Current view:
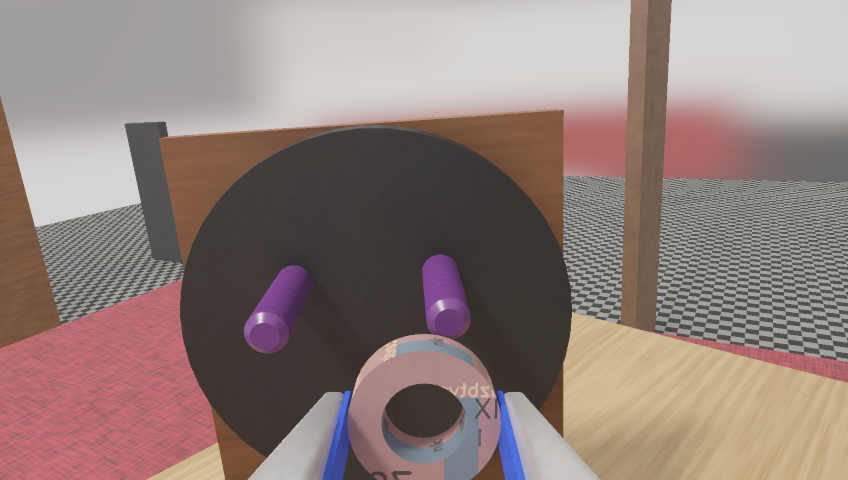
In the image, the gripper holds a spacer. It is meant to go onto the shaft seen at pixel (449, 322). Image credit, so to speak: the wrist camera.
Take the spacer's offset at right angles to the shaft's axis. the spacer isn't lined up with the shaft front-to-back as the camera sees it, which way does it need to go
forward, toward the camera

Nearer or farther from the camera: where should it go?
nearer

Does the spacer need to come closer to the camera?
Yes.

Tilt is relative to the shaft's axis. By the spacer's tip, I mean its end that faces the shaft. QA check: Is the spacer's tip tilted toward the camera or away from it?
The tip is tilted 6° away from the camera.

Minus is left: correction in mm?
8 mm
